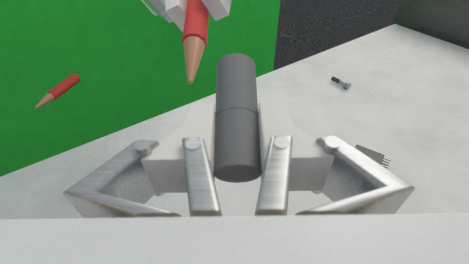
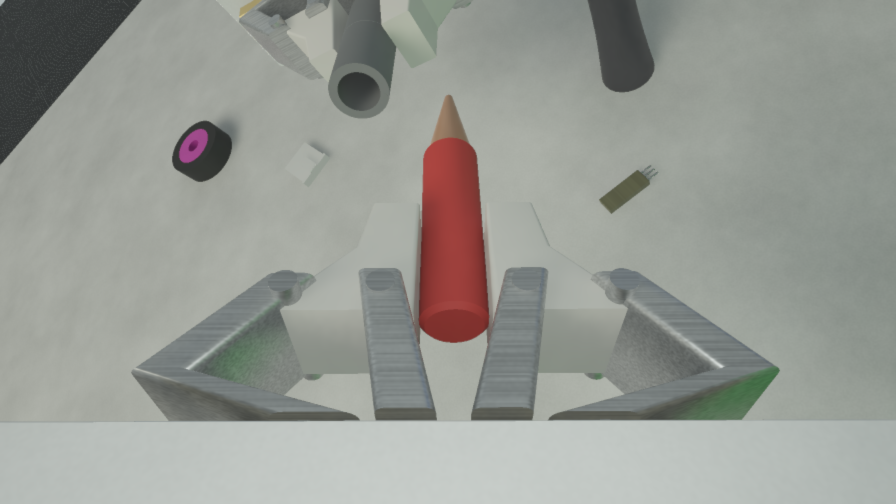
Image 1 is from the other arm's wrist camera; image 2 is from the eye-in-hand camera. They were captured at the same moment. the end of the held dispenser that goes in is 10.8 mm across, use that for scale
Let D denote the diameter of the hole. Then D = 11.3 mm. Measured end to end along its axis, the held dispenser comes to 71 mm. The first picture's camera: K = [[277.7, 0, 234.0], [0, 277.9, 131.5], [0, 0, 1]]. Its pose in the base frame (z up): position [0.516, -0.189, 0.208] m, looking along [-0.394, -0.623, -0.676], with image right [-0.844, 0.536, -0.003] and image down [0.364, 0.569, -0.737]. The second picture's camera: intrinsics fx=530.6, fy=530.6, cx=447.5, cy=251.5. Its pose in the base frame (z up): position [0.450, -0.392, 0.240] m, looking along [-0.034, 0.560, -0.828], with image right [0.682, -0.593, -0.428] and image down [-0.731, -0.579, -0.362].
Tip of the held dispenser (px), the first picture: [190, 82]
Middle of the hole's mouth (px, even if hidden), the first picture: [235, 67]
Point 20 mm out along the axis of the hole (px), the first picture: [235, 34]
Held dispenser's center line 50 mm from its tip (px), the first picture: [197, 13]
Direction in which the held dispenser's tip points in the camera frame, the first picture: [0.00, 0.85, -0.52]
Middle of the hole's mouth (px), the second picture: [359, 92]
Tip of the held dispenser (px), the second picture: [448, 98]
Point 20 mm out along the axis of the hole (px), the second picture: [349, 135]
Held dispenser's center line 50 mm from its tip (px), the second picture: [452, 236]
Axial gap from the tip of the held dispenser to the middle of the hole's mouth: 2 mm
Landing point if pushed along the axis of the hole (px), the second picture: [448, 94]
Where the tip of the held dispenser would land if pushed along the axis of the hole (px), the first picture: [189, 85]
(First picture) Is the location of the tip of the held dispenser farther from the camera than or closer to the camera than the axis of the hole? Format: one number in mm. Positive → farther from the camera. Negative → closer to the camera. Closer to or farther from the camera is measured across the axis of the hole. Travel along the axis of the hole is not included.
13
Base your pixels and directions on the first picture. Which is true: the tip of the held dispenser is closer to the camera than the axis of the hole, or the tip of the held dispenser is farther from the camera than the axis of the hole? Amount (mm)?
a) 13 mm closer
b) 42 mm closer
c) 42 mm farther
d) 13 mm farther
d
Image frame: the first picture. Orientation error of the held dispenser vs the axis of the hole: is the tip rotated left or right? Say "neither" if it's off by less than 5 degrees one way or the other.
neither
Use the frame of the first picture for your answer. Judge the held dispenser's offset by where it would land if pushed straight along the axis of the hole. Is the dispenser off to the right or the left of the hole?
It's off to the left.
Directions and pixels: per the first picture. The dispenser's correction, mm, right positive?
20 mm
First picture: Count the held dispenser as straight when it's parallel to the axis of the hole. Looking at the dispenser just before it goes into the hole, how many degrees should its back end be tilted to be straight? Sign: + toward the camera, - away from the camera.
+2°
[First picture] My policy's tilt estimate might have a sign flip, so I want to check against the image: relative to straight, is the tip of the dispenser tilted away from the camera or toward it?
The tip is tilted toward the camera.
